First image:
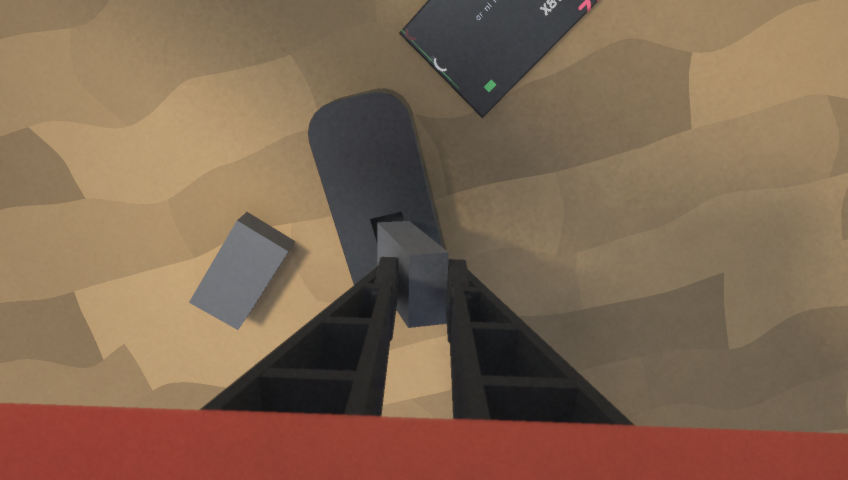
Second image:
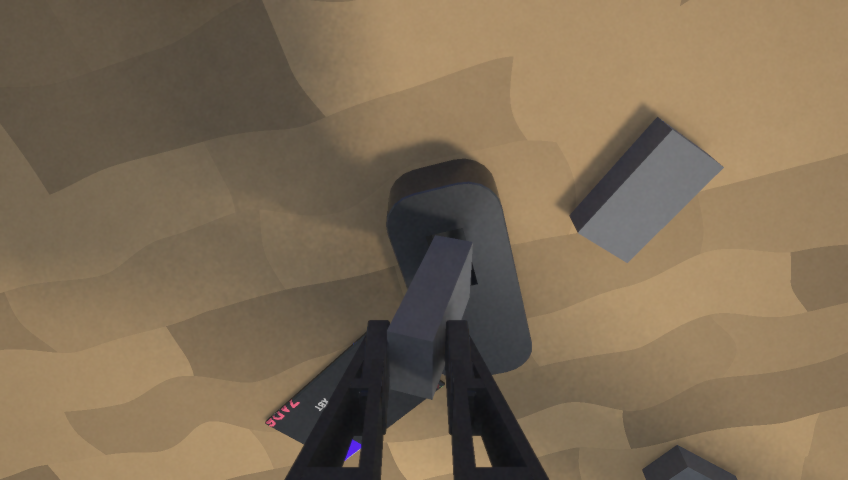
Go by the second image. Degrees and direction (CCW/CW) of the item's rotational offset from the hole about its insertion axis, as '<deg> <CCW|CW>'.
16 CW
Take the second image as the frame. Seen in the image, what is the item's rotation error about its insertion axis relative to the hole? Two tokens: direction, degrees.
clockwise 16
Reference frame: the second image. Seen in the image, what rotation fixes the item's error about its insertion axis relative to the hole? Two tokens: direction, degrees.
anticlockwise 16
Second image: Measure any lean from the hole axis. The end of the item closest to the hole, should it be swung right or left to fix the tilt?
It should be swung left.
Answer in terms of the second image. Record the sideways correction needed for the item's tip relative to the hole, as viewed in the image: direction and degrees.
Left, 18°
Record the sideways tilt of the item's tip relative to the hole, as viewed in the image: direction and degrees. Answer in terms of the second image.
Right, 18°
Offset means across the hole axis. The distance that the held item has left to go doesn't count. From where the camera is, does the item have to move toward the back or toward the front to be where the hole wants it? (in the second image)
back
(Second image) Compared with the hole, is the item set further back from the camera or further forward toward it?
Further forward
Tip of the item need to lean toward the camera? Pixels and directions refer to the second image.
No
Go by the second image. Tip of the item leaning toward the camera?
Yes
